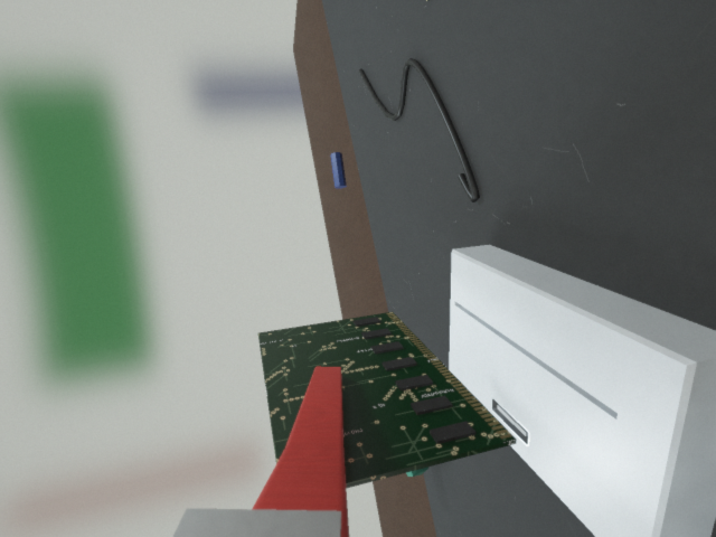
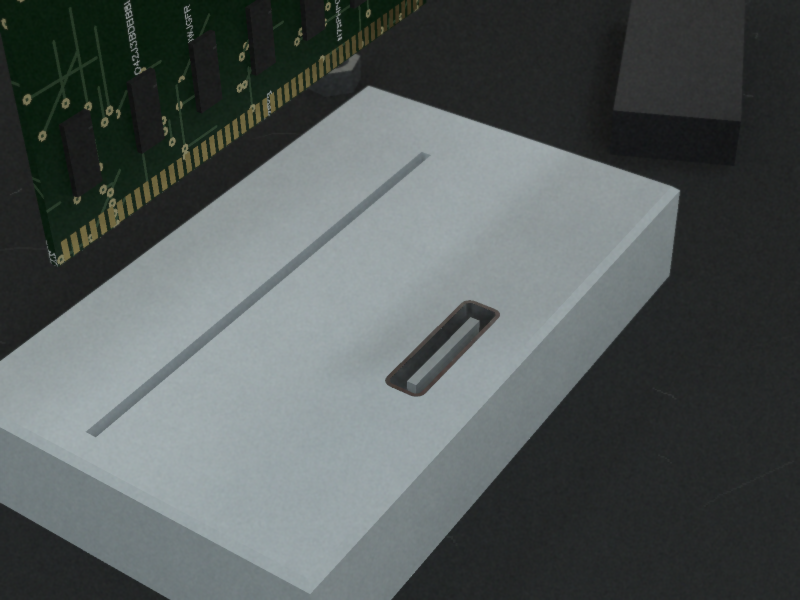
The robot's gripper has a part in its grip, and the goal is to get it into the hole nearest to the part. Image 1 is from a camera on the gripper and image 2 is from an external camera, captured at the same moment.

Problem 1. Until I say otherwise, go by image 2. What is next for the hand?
It's lined up and straight, so slide it straight in.
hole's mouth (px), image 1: (514, 344)
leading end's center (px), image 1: (437, 359)
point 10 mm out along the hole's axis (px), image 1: (493, 348)
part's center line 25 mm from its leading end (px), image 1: (377, 371)
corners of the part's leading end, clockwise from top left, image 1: (394, 313), (511, 433), (511, 437), (394, 316)
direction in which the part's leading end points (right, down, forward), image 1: [0.96, -0.12, 0.25]
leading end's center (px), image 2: (262, 117)
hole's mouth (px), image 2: (278, 277)
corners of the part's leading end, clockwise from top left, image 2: (63, 255), (412, 7), (418, 9), (71, 259)
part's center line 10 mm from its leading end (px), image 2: (257, 66)
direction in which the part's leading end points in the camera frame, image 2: [0.02, 0.78, 0.63]
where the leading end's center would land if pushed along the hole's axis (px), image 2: (277, 277)
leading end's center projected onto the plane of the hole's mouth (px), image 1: (514, 344)
